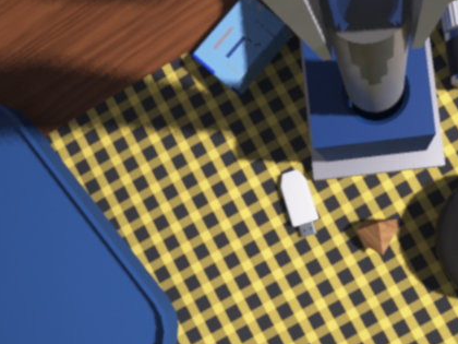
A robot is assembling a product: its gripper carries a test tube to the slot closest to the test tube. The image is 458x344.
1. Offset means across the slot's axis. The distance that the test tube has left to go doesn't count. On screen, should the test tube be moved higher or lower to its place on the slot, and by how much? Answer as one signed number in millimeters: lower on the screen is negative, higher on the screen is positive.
-1 mm
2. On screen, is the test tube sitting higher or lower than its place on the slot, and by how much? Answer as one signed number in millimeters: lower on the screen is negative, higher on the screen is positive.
+1 mm
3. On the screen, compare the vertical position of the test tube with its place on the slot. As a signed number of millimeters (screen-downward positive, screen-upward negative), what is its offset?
-1 mm
